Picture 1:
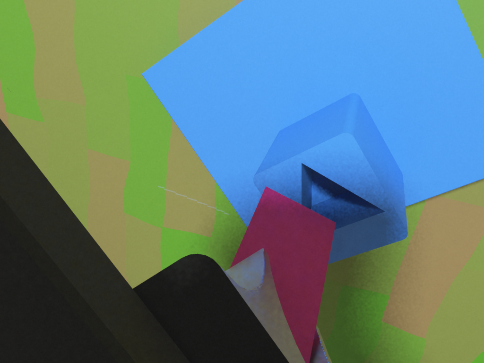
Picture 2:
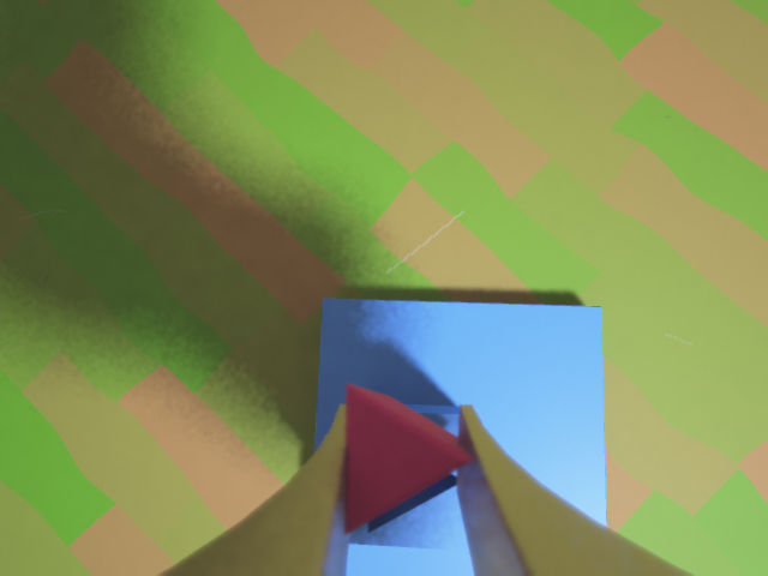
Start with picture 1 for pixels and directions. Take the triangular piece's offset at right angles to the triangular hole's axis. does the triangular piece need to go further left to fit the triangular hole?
no
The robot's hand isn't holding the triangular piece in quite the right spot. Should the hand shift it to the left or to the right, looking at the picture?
It should shift it to the right.
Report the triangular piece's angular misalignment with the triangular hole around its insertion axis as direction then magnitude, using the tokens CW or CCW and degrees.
CCW 2
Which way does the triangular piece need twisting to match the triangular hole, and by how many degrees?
Clockwise, 2°
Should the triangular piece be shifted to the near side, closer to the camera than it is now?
Yes
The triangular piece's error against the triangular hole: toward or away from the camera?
Away
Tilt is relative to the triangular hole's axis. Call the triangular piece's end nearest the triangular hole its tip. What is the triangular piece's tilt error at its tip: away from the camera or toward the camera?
The tip is off by 6° toward the camera.
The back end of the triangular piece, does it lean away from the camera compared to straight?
Yes
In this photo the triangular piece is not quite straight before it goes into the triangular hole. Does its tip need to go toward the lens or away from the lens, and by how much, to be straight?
Away from the lens, 6°
